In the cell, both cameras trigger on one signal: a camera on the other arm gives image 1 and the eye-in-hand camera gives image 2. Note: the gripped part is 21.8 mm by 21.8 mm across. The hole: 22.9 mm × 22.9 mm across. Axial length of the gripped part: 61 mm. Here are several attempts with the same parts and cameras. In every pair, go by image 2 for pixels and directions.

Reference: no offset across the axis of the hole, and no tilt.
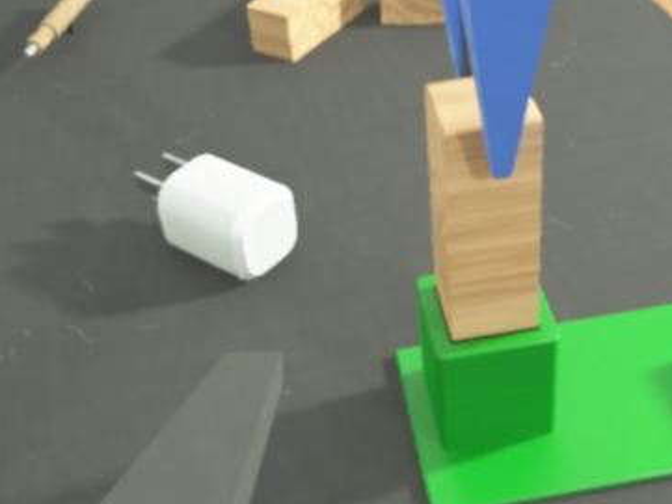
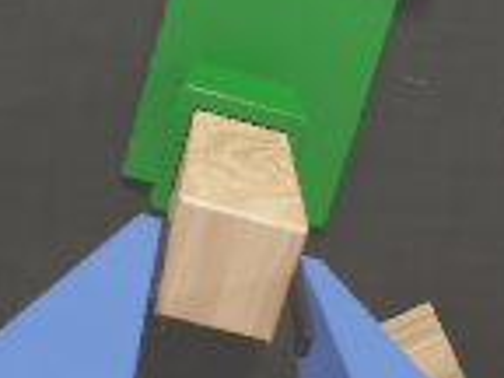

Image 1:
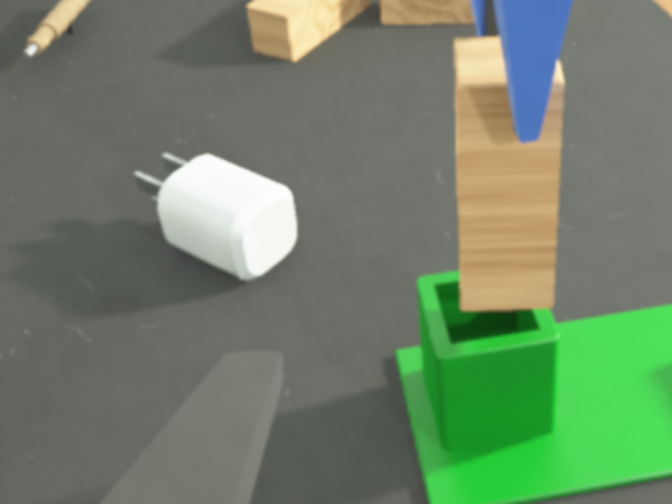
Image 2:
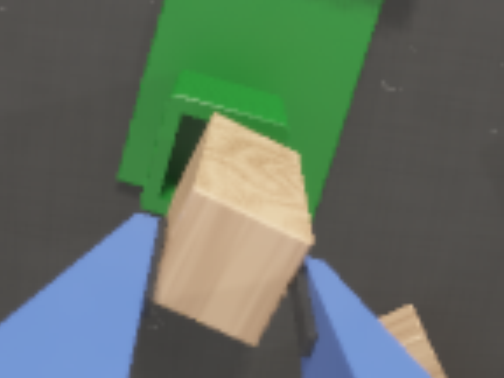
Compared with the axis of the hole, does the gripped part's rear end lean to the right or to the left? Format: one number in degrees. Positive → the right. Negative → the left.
-1

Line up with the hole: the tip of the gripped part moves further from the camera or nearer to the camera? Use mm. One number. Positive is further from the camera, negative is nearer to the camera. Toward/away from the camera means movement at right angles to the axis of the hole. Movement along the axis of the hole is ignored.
2.8

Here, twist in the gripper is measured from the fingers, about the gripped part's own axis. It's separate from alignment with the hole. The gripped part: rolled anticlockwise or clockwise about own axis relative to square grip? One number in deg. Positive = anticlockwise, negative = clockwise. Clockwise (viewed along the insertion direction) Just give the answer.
-10

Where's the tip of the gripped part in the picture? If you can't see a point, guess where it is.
(235, 173)

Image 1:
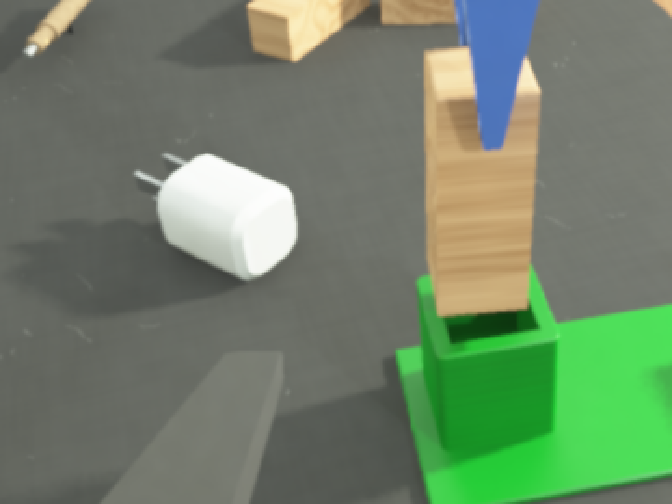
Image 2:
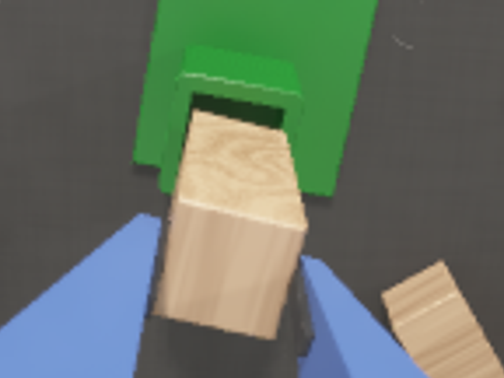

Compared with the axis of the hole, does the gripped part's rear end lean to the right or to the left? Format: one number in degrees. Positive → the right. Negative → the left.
0

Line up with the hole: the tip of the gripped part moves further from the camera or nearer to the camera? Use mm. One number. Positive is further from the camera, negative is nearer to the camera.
-2.4

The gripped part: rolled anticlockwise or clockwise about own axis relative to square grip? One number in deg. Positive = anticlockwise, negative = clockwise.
2

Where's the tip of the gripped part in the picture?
(228, 164)

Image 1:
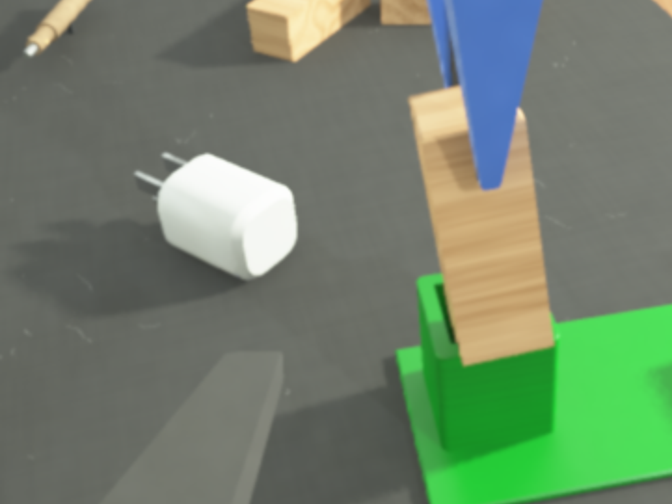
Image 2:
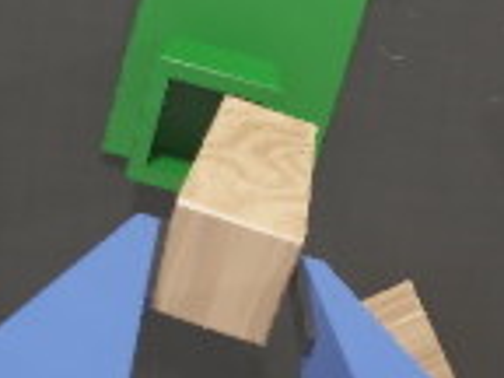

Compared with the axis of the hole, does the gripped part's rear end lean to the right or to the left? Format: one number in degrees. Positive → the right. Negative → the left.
-7

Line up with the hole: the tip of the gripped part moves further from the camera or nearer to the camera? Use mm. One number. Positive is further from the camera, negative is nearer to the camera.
-2.7

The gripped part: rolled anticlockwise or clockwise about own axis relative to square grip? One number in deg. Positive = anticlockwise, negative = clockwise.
-2

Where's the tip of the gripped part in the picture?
(257, 151)

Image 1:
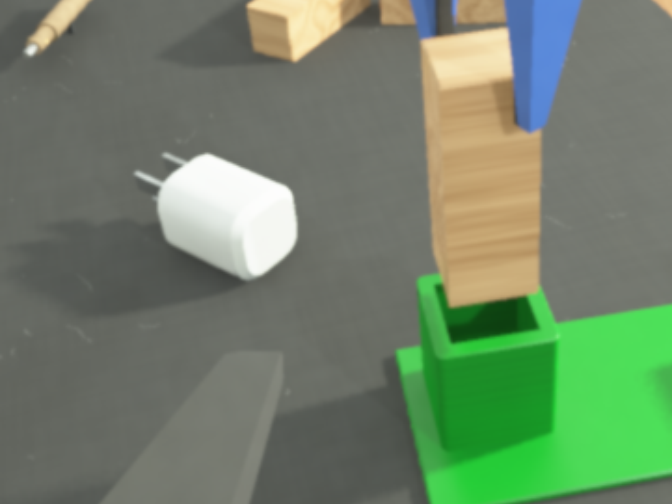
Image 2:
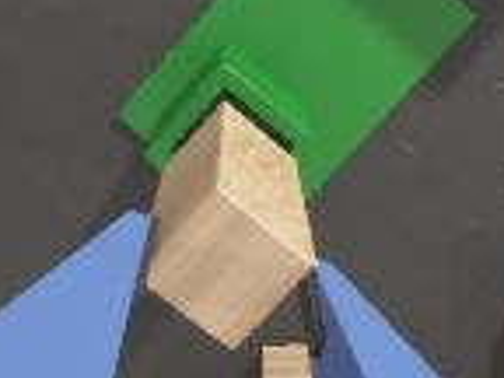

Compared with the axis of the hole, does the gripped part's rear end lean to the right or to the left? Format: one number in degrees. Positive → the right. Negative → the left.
0

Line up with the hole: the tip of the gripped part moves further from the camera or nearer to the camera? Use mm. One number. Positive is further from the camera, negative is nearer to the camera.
0.0

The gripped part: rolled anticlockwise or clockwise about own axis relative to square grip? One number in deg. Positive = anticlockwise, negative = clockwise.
-25

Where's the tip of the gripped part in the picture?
(229, 163)
